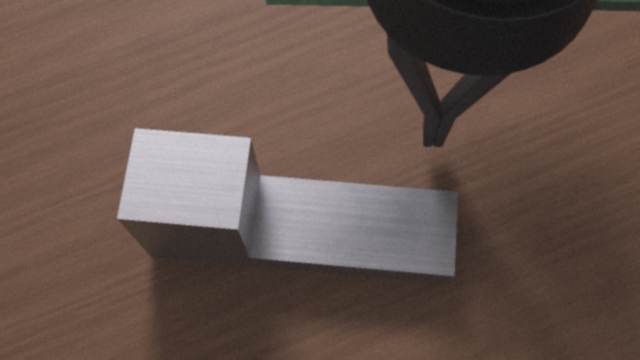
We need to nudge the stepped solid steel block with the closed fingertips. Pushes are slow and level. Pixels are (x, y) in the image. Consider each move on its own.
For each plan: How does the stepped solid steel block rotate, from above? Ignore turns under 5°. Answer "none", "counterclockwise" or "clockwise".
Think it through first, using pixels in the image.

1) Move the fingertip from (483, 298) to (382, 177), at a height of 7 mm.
Center of mass: (252, 211)
Looking along the push, its line passes 56 mm right of the center of mass.
Pushing on the right turns it counterclockwise.
Answer: counterclockwise

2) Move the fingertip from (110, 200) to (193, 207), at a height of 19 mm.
Center of mass: (252, 211)
The line of the push goes through the center of mass.
That leaves almost no lever to turn it.
Answer: none

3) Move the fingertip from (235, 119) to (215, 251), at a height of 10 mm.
Center of mass: (252, 211)
Looking along the push, its line passes 15 mm right of the center of mass.
Pushing on the right turns it counterclockwise.
Answer: counterclockwise
